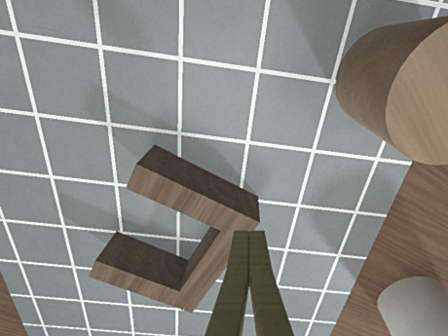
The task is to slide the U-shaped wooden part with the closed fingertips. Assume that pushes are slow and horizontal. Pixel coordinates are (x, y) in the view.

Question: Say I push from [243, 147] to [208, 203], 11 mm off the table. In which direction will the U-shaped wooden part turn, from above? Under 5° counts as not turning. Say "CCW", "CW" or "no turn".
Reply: no turn
